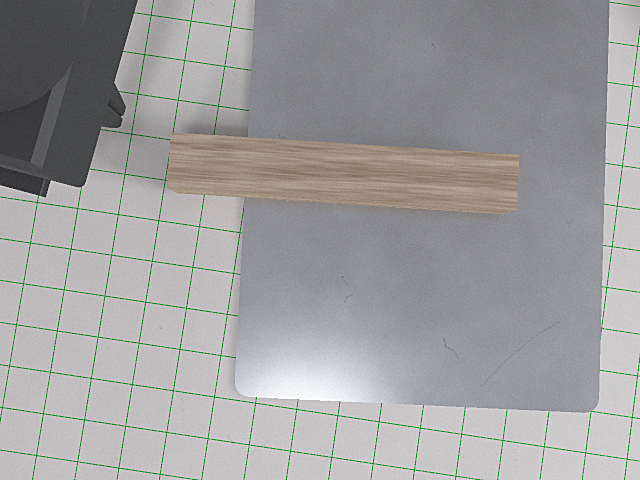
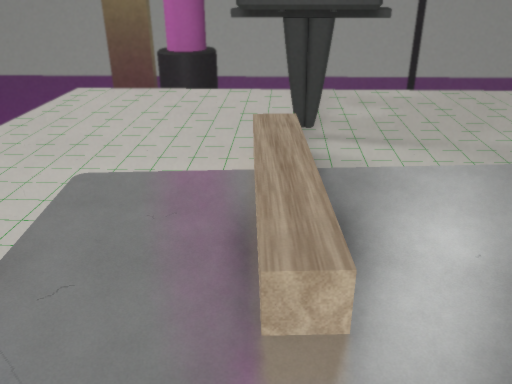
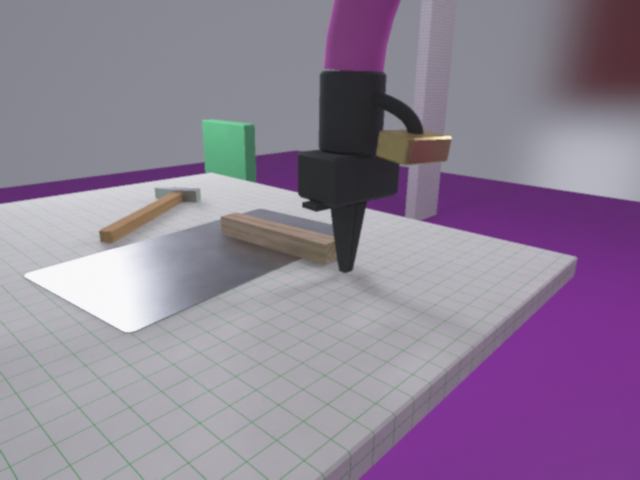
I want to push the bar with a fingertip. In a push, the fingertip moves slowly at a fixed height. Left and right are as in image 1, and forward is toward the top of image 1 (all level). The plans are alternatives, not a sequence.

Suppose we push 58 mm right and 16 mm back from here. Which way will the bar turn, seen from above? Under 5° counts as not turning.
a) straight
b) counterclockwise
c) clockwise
a

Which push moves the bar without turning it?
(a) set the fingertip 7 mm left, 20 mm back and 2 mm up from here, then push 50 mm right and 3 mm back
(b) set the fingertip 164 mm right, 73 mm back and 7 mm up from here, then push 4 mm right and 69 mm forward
(a)

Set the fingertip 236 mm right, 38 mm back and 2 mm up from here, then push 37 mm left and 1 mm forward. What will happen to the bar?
It slides along with almost no turn.

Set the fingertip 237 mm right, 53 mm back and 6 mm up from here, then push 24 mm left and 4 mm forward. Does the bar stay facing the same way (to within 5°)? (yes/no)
yes

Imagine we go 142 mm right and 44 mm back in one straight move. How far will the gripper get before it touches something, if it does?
About 33 mm

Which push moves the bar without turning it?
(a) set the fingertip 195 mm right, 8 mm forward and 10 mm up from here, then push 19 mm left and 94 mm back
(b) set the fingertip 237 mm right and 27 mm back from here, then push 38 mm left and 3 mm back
(b)

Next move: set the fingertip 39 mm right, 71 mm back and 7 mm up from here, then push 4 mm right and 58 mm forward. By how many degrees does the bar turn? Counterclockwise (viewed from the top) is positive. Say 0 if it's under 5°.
-19

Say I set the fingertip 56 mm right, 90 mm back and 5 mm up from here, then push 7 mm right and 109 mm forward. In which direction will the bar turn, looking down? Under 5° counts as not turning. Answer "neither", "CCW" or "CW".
CW

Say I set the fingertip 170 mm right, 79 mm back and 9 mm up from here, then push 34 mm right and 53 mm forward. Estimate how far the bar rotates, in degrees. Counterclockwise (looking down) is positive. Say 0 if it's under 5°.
19
